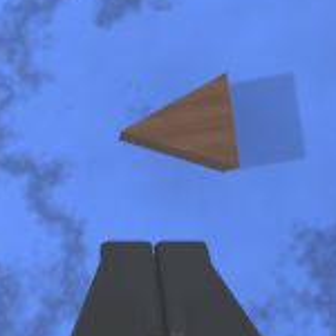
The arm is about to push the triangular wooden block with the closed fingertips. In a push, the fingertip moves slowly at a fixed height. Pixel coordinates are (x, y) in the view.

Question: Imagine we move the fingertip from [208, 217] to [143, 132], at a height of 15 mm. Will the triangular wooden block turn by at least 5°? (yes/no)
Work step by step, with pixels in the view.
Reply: In the view, it goes mostly up.
The center of mass is at [189, 128].
The push's line passes left of the center of mass.
Pushing up, left of the center of mass, turns it clockwise.
Answer: yes
